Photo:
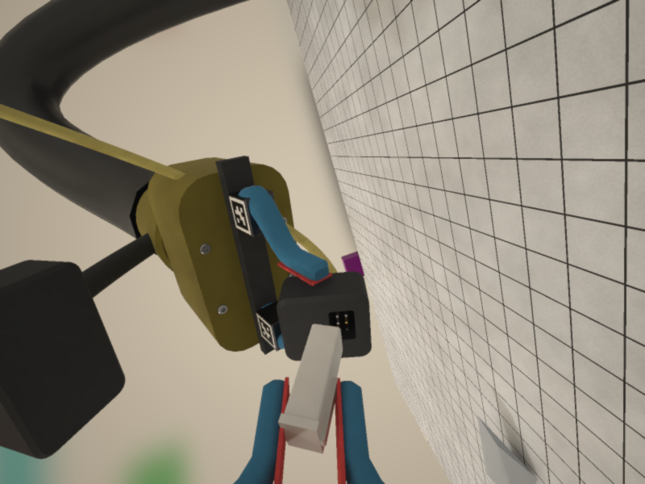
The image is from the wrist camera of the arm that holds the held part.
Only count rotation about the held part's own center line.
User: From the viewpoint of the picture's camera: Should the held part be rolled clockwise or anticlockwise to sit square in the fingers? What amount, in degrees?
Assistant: clockwise, 8°

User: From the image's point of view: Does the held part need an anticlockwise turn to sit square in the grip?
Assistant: no

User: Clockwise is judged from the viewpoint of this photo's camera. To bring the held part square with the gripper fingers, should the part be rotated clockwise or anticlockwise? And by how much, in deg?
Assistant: clockwise, 8°

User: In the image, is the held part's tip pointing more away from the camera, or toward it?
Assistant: away

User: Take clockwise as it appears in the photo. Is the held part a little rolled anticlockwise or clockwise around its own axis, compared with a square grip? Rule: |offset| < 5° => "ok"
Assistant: anticlockwise
